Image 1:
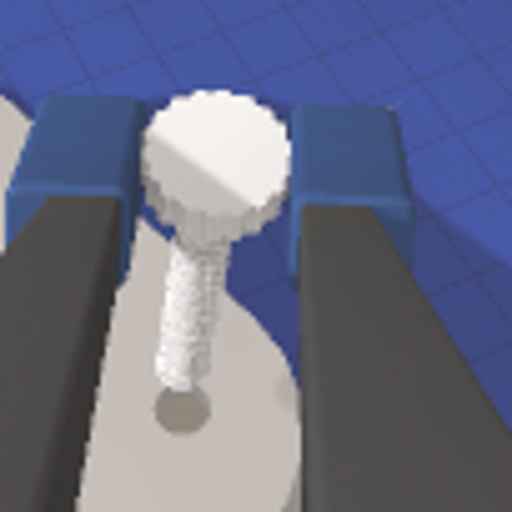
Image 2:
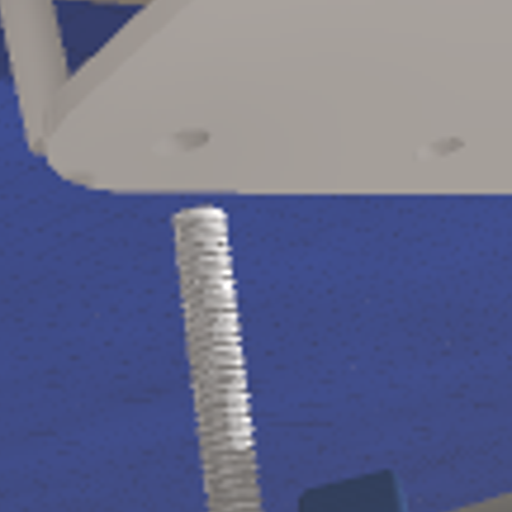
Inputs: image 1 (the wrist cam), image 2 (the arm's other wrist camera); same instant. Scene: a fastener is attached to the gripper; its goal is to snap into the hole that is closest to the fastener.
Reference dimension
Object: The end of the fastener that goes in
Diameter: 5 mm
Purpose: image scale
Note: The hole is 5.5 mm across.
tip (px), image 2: (198, 215)
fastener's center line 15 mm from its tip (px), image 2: (218, 374)
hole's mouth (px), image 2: (180, 142)
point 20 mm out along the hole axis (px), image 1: (179, 288)
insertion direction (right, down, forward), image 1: [-0.03, 0.75, 0.66]
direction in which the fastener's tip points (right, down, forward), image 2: [-0.14, -0.94, 0.30]
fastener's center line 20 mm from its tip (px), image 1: (201, 253)
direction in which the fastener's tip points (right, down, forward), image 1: [-0.12, 0.70, 0.70]
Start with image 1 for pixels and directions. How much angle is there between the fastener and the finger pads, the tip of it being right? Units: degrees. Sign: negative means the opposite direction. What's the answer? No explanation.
-5
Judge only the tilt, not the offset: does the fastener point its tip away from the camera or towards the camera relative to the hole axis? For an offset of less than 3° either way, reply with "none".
away
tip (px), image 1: (181, 367)
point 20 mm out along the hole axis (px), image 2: (230, 348)
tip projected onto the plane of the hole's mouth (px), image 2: (180, 142)
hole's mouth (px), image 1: (182, 408)
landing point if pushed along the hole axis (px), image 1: (182, 409)
